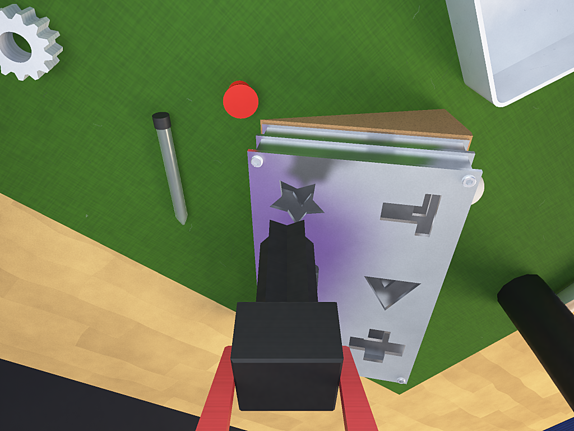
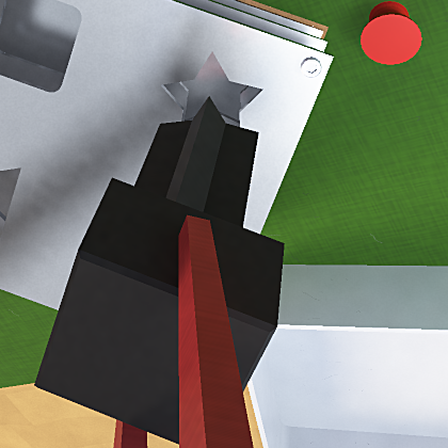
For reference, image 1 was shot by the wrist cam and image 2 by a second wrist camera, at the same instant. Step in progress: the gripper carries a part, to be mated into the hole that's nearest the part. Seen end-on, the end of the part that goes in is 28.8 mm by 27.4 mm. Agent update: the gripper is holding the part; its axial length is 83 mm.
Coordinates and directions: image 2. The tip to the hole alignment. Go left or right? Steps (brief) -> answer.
Tip at (209, 140), hole at (211, 103)
Gap along the axis ≈ 32.9 mm
Pushed straight in, it lands at (214, 104)
Its miss has a component of 3.6 px right
Scale that way ≈ 2.99 px/mm
Offset = 3.6 / 2.99 = 1.2 mm
=> left

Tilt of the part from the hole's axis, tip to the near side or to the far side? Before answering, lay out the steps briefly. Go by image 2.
If it were straight, the part would be seen about 22° from end-on
It's seen about 32° from end-on
Its rear end leans 32 - 22 = 10° to the far side, so its tip points to the near side
=> near side

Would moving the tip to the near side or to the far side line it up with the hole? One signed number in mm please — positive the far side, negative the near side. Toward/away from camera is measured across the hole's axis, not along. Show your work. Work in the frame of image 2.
Image 2: tip at (209, 140), hole at (211, 103)
Image 1: tip at (287, 236), hole at (296, 202)
Let g be the gap along the axis, d the offset away from image 2's camera, and s the offset to the right in image 2
s ≈ 1.2 mm
In image 2 it looks 10.9 mm out along the axis: 0.33 g + 0.95 d - 0.01 s = 10.9
In image 1 it looks 18.8 mm out along the axis: 0.6 g - 0.3 d - 0.74 s = 18.8
Solving: g = 32.9 mm, d = 0.1 mm
=> -0.1

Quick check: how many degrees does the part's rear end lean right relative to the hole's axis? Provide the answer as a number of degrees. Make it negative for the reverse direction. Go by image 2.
-4

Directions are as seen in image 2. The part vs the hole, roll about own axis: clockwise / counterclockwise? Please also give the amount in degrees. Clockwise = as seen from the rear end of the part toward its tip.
0 degrees
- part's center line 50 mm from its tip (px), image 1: (287, 314)
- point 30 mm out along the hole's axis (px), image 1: (288, 234)
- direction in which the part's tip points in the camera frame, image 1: [0.00, -0.64, 0.77]
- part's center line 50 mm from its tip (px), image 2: (177, 251)
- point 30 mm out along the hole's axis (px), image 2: (205, 135)
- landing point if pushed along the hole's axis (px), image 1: (296, 200)

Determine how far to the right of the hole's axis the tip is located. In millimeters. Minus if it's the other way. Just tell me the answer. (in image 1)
-0.3

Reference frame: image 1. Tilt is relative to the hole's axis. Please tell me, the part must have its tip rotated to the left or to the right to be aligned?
To the right.

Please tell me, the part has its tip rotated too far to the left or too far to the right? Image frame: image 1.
Too far to the left.
